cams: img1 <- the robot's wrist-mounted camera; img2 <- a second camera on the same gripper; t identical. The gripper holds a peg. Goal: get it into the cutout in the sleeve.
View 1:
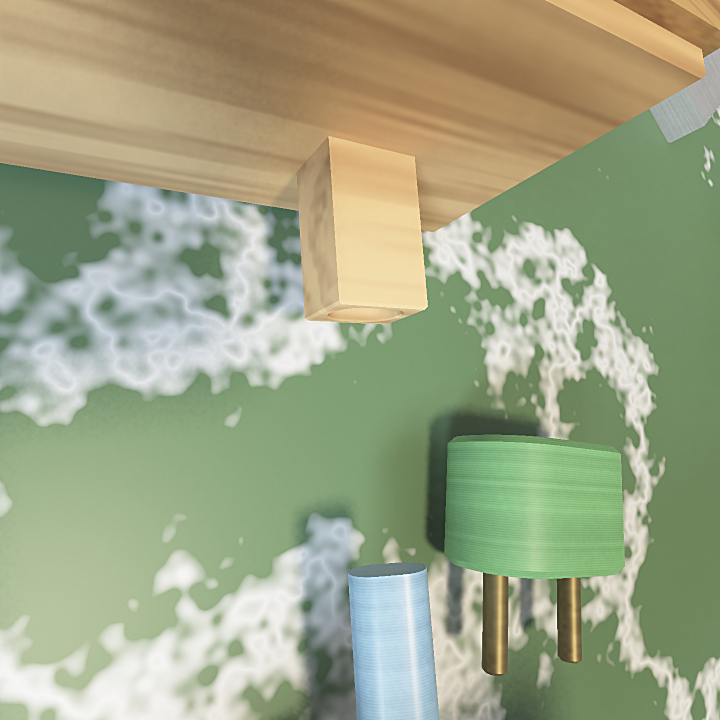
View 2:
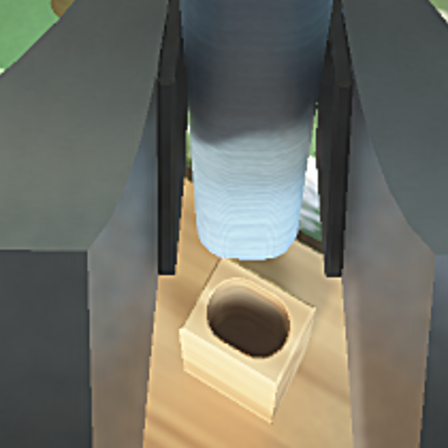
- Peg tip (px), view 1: (387, 569)
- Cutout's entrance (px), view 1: (365, 315)
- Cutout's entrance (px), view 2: (248, 317)
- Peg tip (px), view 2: (247, 222)
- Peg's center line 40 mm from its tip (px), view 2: (253, 64)
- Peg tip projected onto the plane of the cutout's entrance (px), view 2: (244, 312)
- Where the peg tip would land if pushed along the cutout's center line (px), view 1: (369, 315)
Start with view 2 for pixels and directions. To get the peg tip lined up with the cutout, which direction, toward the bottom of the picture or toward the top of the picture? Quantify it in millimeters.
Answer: Down, 0.6 mm
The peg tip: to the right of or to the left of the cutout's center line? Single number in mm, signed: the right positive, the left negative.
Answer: -0.5
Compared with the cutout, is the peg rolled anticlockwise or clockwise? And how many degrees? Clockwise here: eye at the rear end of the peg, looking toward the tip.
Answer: Anticlockwise, 28°
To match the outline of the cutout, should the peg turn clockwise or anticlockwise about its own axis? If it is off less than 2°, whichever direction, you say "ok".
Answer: Clockwise
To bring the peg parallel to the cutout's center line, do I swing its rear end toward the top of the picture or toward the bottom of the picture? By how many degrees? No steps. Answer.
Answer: Up, 1°
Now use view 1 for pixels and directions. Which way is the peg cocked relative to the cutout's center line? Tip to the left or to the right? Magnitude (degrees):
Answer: 0°
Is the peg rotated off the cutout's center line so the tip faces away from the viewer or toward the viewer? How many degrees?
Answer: Away, 1°
